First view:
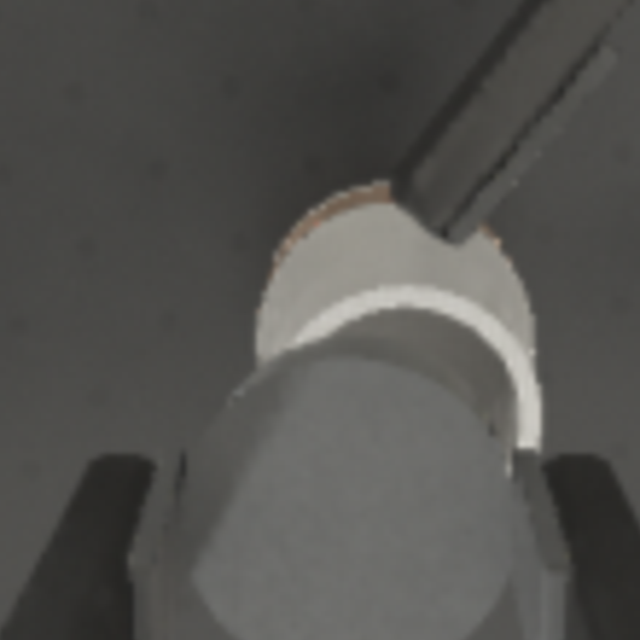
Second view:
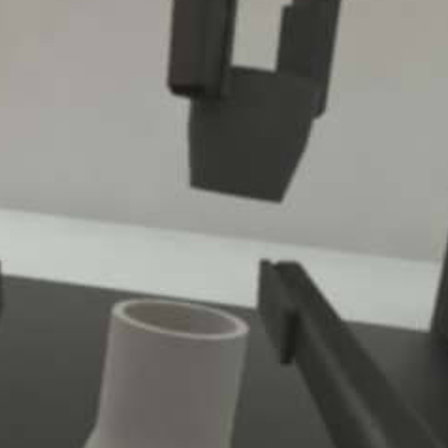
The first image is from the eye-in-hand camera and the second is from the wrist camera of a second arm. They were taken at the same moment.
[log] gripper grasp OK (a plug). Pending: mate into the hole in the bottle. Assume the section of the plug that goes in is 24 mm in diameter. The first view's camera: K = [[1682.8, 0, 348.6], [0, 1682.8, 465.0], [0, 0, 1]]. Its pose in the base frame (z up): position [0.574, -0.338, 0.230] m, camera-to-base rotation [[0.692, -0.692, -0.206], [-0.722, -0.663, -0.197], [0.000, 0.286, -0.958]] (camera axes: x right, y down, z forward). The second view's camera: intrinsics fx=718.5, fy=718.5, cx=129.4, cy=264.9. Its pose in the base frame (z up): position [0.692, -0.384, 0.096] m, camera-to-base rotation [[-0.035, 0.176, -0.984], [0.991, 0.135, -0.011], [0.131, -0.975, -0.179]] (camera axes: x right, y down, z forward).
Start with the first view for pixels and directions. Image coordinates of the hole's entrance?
(404, 421)
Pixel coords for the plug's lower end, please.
(361, 439)
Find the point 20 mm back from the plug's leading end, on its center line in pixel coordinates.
(350, 509)
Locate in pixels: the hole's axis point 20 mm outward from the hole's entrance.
(410, 477)
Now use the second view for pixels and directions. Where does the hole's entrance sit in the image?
(180, 317)
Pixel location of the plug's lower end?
(235, 195)
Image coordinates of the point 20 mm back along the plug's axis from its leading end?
(254, 95)
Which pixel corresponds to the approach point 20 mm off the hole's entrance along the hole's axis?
(194, 223)
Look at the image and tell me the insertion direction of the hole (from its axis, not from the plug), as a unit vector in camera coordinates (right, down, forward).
[-0.13, 0.98, 0.18]
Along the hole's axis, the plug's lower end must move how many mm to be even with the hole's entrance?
27.0 mm
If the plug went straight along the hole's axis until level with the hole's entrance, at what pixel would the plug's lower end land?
(214, 323)
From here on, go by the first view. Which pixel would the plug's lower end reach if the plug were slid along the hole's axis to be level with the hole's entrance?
(359, 368)
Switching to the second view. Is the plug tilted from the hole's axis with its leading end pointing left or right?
Left
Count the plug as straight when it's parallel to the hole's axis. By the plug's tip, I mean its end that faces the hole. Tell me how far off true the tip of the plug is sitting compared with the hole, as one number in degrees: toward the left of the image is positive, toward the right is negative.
2°
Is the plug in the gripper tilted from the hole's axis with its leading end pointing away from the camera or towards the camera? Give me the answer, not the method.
Towards
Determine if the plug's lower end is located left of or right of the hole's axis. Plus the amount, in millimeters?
Right, 7.3 mm
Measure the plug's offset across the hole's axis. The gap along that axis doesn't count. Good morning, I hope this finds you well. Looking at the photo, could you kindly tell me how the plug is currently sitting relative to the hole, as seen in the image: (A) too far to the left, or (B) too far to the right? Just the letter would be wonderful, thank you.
B
